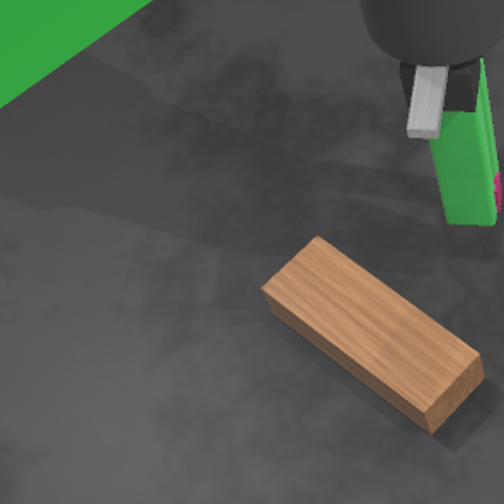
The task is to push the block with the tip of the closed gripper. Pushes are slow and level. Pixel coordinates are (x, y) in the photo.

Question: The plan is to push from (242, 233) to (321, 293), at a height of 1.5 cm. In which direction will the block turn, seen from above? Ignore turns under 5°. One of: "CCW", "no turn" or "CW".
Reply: no turn
